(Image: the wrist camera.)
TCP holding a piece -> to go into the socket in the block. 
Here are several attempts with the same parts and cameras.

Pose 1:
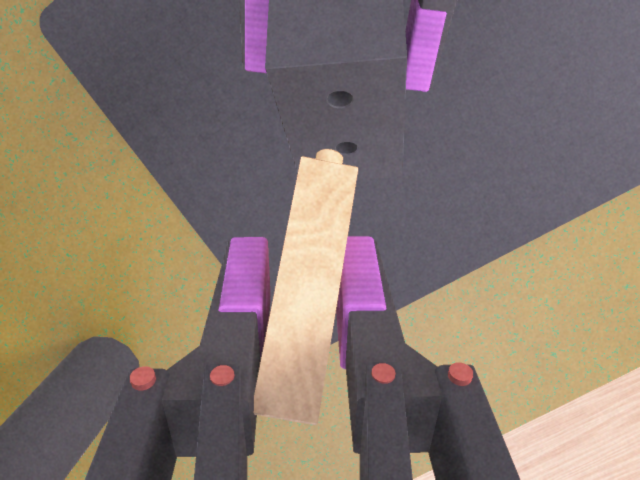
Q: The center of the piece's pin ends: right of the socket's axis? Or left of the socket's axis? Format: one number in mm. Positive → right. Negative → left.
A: -6.0
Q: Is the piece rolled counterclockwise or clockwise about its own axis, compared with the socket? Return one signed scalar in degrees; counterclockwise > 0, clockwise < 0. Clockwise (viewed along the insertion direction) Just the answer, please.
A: -13
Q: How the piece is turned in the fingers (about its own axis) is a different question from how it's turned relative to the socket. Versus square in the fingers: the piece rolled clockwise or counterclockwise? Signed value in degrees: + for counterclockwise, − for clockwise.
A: -4
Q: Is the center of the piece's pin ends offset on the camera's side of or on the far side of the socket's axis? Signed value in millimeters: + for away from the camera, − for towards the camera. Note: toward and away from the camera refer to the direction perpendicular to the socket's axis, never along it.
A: -15.9
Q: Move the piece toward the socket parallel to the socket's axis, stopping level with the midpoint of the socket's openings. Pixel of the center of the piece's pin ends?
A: (324,95)

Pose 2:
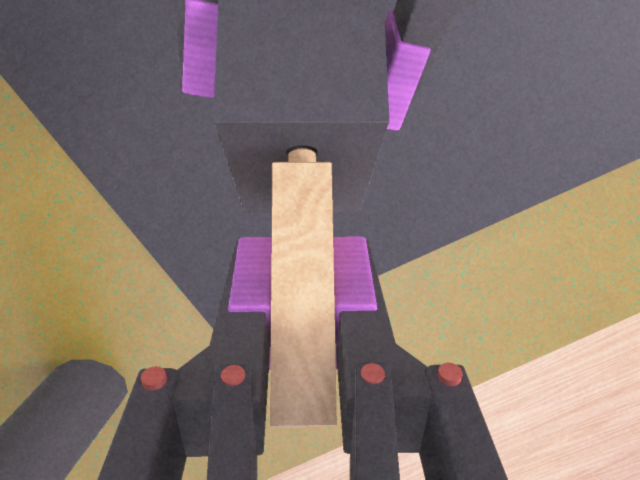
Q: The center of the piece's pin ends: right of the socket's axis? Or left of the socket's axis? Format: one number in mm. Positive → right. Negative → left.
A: 0.0
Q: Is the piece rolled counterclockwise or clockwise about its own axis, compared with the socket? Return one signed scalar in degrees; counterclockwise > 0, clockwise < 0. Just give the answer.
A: 0
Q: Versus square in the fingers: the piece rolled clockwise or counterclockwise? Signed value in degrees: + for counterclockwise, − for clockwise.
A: 0
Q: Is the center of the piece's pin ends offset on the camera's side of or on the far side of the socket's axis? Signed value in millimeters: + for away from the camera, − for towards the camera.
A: 0.0
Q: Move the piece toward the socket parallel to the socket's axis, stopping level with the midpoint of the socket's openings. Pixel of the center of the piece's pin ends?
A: (302,172)

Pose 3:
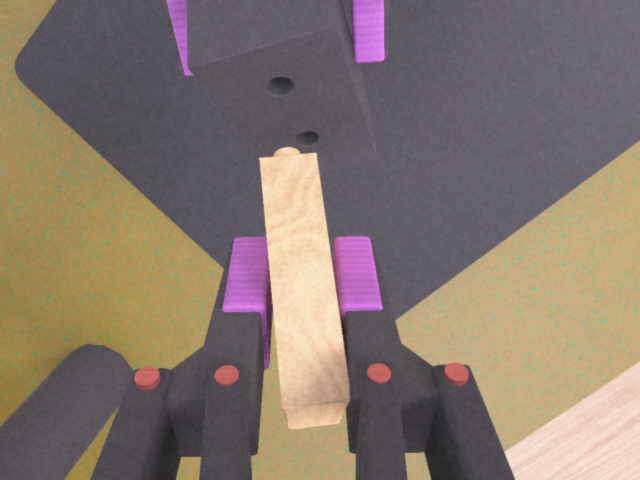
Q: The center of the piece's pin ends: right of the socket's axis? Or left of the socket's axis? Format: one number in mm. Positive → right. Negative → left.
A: -4.0
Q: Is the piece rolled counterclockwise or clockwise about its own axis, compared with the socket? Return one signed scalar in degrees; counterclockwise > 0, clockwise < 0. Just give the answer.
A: -16
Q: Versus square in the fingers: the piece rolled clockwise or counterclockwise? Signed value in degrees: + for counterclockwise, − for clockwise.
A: 0
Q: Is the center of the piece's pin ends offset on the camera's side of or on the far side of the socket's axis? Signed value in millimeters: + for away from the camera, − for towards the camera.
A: 1.0
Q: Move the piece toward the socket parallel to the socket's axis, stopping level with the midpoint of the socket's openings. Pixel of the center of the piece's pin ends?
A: (282,118)

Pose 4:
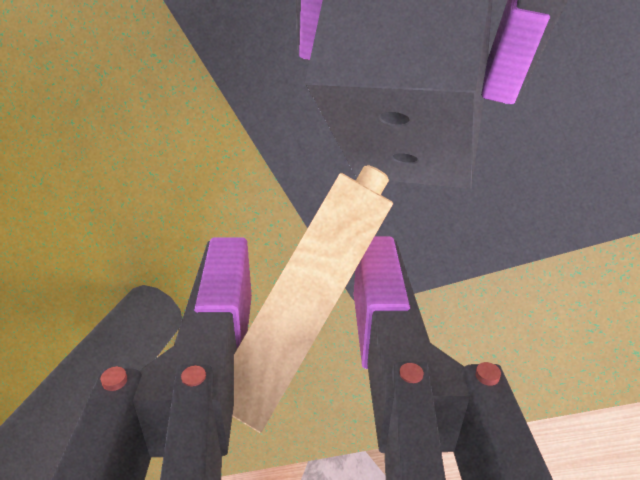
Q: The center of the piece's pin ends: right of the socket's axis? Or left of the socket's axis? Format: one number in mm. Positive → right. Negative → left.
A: -5.6
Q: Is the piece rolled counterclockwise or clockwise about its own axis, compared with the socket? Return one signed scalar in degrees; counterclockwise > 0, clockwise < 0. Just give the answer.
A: -16
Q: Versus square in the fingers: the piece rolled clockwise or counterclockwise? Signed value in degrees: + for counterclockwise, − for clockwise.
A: 3
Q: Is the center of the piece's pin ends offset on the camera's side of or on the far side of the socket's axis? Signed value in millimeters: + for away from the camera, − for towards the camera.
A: -4.9
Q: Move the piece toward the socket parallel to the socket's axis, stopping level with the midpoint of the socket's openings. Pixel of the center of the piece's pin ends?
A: (382,130)

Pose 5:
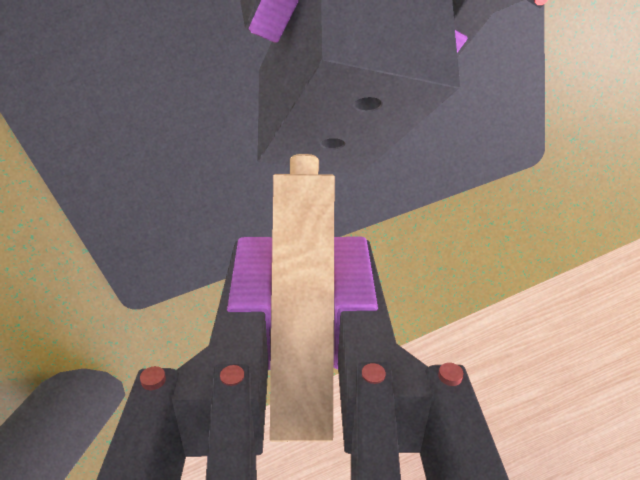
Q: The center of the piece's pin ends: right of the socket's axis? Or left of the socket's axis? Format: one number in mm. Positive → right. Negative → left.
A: -13.5
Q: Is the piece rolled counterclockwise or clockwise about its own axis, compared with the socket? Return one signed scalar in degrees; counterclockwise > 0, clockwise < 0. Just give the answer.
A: 19
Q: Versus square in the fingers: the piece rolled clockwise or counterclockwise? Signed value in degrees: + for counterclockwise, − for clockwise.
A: 0
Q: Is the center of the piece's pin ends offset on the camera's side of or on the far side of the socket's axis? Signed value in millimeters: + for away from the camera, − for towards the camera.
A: -15.4
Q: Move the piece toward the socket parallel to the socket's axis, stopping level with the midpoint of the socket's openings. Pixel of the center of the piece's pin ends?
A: (303,101)

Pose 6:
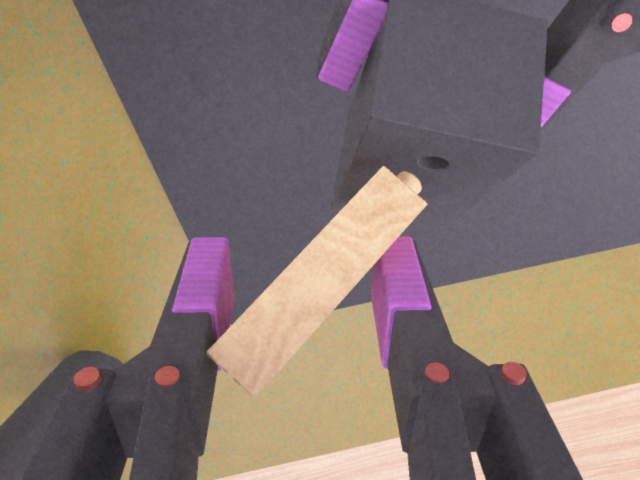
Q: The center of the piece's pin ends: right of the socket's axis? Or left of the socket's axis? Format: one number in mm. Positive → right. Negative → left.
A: -4.8
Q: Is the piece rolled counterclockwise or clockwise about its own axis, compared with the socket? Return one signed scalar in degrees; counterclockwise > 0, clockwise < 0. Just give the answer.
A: 0
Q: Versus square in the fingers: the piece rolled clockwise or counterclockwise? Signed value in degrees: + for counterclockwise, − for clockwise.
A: -7
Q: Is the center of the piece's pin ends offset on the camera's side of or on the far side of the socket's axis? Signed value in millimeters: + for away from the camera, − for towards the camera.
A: 0.7
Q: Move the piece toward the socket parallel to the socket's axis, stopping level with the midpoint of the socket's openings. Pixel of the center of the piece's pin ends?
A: (400,182)

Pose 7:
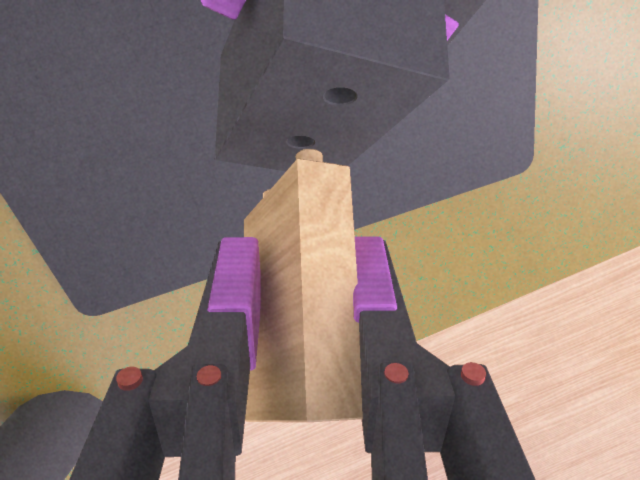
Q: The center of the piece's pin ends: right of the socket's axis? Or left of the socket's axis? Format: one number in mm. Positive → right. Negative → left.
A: -7.7
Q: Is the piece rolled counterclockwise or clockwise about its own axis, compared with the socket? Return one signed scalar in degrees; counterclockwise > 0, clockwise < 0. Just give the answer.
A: -1
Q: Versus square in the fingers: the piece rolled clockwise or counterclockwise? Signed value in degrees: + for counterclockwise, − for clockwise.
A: -22
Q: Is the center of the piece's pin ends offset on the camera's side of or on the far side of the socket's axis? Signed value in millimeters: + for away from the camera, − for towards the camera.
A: 13.5
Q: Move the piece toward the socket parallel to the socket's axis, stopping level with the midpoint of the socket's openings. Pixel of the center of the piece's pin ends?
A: (290,142)

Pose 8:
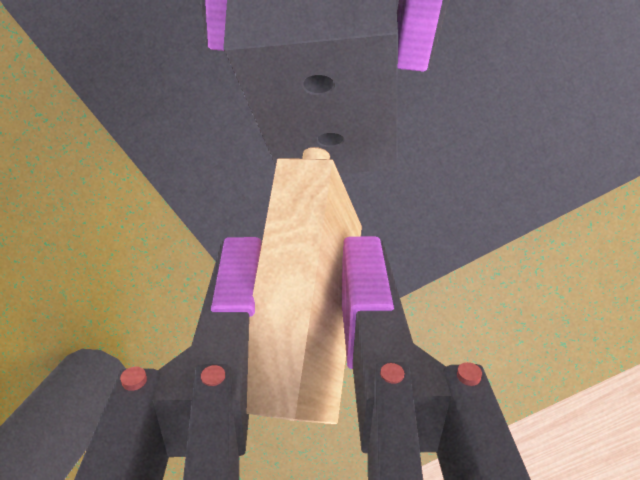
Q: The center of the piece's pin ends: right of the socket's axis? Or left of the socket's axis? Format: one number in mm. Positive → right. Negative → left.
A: 0.7
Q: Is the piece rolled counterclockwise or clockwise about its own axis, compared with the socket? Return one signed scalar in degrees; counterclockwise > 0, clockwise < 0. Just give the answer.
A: 5
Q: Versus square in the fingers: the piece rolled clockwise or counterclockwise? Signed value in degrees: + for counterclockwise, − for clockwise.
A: 15
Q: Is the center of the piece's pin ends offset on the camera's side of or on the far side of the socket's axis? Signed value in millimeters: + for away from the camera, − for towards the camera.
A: 8.1
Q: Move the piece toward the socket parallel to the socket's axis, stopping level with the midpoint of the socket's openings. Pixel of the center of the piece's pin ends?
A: (327,130)
